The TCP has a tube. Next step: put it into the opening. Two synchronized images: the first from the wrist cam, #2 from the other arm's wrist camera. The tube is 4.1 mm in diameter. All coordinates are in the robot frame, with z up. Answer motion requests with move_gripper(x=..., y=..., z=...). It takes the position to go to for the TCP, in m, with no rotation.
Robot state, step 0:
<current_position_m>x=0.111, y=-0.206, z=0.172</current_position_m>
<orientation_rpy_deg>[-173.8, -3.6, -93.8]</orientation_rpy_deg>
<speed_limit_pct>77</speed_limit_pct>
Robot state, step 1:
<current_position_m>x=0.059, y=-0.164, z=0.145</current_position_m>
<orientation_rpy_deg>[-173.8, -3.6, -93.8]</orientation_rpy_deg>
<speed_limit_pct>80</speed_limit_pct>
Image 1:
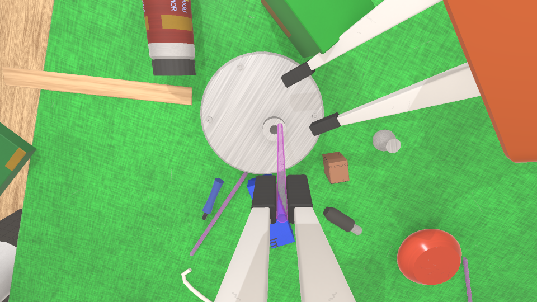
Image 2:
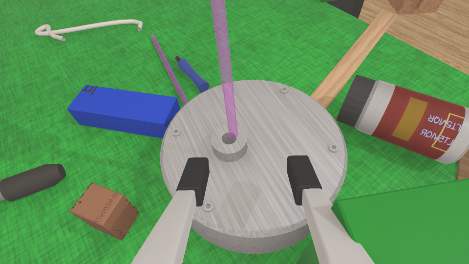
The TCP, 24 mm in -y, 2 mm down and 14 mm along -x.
move_gripper(x=0.045, y=-0.188, z=0.143)
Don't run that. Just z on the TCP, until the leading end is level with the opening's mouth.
move_gripper(x=0.059, y=-0.164, z=0.134)
